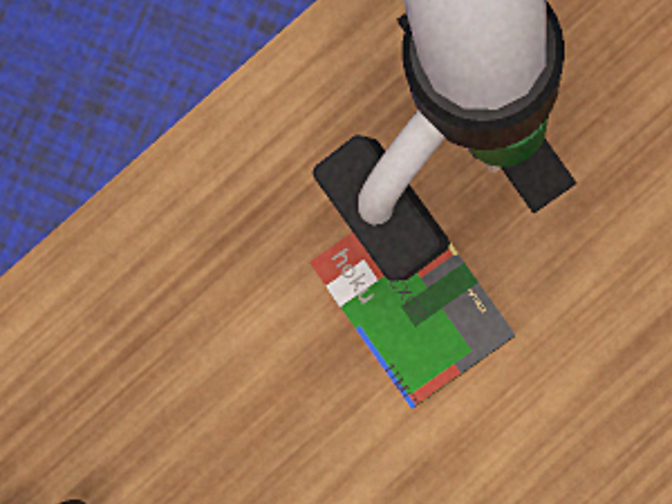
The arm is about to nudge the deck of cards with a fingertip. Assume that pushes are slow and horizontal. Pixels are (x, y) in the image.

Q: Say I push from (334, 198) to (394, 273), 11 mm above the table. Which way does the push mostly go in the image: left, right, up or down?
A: down

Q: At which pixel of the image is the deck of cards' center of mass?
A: (413, 299)

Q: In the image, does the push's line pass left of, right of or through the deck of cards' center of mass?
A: Through it

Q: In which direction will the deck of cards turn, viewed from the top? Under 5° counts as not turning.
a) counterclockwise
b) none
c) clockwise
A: b
